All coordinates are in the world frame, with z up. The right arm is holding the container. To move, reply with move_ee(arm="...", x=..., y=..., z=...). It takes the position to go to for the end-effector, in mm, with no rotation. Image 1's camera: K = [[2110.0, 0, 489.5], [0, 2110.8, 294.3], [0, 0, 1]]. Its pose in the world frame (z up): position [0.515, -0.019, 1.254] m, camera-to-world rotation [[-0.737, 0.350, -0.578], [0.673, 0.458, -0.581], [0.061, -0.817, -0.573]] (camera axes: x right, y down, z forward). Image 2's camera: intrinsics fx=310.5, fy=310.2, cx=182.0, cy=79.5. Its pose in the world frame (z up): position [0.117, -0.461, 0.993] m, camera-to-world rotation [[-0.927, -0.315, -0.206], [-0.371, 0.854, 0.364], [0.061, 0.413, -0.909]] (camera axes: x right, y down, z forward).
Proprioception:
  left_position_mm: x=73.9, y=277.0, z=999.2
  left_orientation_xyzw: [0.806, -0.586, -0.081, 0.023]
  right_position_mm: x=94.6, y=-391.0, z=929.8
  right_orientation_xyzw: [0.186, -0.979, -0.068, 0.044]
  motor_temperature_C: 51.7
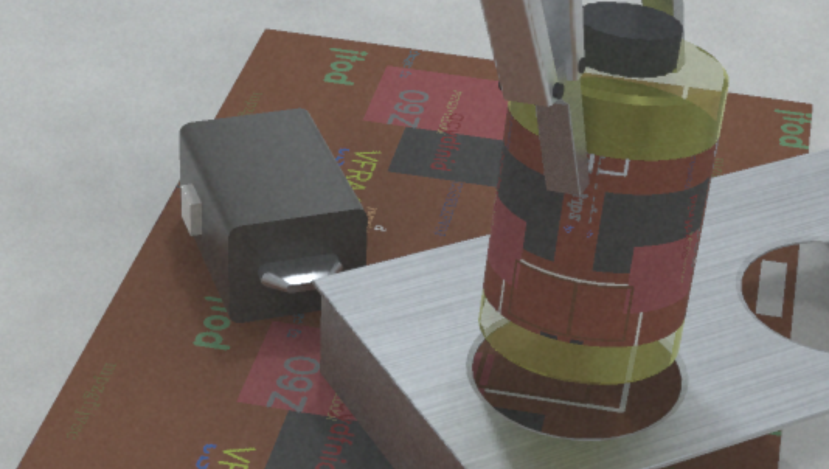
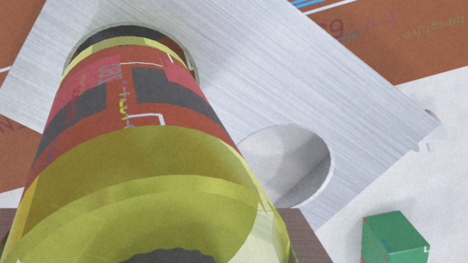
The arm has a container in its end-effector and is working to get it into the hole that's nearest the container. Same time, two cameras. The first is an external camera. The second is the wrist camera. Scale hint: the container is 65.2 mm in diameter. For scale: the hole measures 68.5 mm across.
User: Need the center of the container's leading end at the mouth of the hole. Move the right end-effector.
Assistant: move_ee(arm="right", x=94.0, y=-390.4, z=916.4)
